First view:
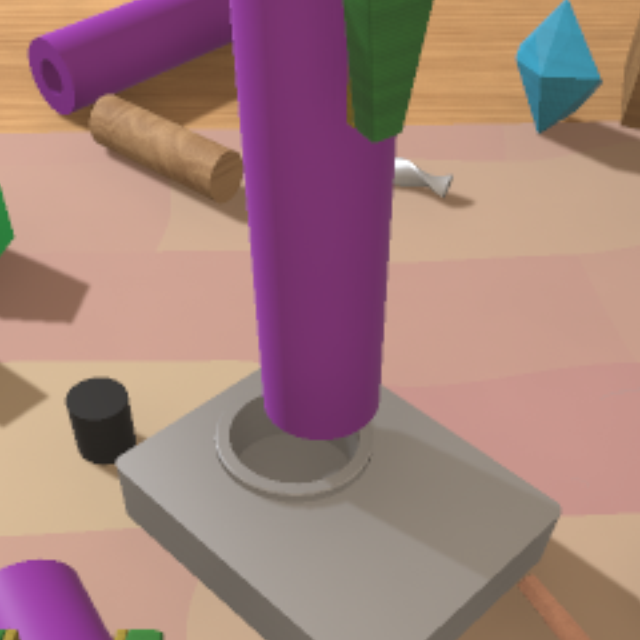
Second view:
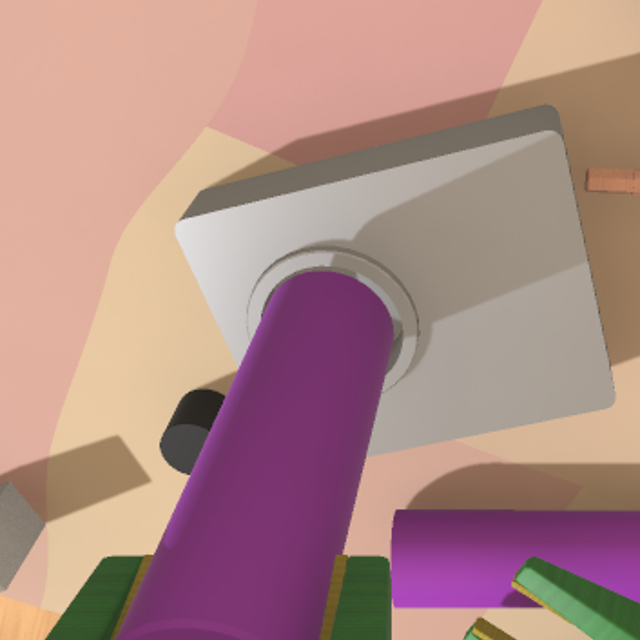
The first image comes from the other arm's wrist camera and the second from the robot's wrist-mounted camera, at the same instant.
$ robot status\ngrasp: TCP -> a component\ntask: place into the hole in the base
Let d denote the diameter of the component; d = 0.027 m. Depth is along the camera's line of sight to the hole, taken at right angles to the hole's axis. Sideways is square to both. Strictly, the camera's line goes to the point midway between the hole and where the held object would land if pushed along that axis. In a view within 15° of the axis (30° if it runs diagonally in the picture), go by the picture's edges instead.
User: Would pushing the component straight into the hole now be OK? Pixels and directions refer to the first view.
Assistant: No. Tilt the component's back end 3° to the right, pivoting on its tip. Shift the component 6 mm to the left and 2 mm nearer to the camera. Then slide it straight in.
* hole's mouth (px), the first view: (294,434)
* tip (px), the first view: (321,398)
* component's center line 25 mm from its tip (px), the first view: (320,309)
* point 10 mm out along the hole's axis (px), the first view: (295,403)
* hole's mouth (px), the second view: (332,331)
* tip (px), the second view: (330,328)
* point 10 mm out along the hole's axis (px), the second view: (325,354)
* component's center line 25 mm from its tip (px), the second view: (307,396)
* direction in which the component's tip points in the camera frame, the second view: [0.03, -0.63, 0.77]
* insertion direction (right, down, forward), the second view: [0.00, -0.60, 0.80]
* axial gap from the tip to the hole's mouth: 10 mm
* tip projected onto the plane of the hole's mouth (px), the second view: (336,307)
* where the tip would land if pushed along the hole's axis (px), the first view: (319,429)
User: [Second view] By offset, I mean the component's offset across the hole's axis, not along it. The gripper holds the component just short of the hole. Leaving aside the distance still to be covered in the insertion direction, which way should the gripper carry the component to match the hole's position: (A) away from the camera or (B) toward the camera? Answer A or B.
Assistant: A
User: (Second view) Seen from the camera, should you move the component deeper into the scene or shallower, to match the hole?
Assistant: Deeper
